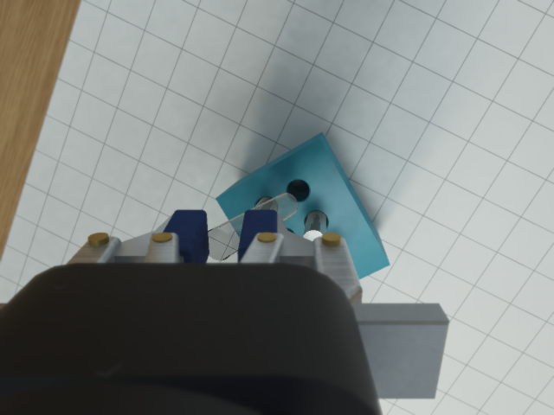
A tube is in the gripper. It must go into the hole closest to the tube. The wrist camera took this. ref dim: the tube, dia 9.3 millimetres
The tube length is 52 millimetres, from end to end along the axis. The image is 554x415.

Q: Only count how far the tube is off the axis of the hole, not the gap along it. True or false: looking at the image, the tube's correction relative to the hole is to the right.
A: True

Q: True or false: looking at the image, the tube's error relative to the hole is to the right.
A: False

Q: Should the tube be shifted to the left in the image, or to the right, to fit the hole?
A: It should be shifted to the right.

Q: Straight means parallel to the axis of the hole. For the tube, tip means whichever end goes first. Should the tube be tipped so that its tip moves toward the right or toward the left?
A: Its tip should move toward the left.
